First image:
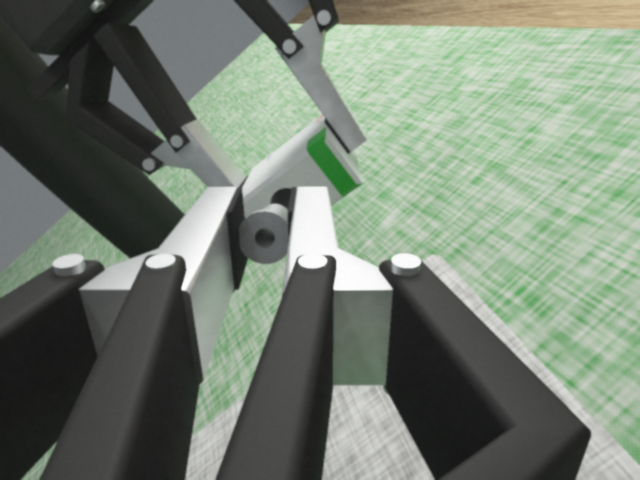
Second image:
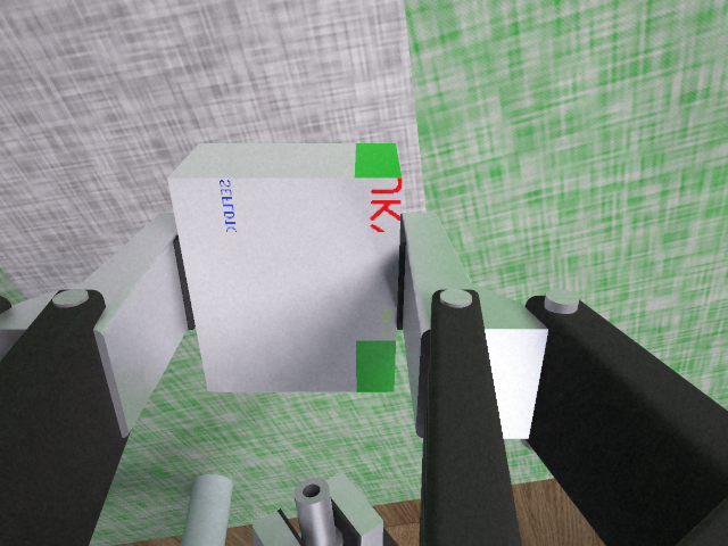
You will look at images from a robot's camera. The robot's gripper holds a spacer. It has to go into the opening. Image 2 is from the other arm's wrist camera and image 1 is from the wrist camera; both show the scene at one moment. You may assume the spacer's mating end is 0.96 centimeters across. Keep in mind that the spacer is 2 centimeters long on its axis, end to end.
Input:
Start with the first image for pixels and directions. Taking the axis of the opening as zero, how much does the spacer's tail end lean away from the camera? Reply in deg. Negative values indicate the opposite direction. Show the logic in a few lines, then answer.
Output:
If it were straight, the spacer would be seen about 22° from end-on
It's seen about 14° from end-on
Its tail end leans 22 - 14 = 8° nearer to the camera, so its leading end points further from the camera
=> -8
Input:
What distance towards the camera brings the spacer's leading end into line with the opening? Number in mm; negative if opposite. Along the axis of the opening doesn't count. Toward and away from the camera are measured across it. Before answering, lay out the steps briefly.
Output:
The first image: leading end at x=274, y=221, opening at x=287, y=204
The second image: leading end at x=311, y=490, opening at x=286, y=365
Let g be the gap along the axis, d the offset away from the first image's camera, and s the offset to the right in the first image
s ≈ -2.4 mm
In the first image it looks 5.3 mm out along the axis: 0.34 g + 0.94 d + 0.02 s = 5.3
In the second image it looks 33.9 mm out along the axis: 0.78 g - 0.47 d - 0.42 s = 33.9
Solving: g = 37.4 mm, d = -7.9 mm
=> -7.9
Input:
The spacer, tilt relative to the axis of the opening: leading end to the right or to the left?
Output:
right
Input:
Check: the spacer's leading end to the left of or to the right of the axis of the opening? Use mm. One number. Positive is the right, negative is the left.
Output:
-2.4
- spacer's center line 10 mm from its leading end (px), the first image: x=270, y=229
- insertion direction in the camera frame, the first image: [0.01, -0.40, 0.92]
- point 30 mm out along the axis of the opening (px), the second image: x=294, y=451
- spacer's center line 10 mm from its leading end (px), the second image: x=316, y=518
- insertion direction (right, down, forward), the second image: [0.00, -0.87, -0.50]
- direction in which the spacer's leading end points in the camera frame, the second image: [-0.09, -0.93, -0.37]
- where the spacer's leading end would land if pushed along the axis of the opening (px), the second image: x=303, y=384
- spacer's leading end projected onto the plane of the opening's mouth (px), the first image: x=285, y=181
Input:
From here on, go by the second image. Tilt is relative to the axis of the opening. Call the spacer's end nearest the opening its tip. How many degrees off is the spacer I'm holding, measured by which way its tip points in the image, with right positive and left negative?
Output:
-4°
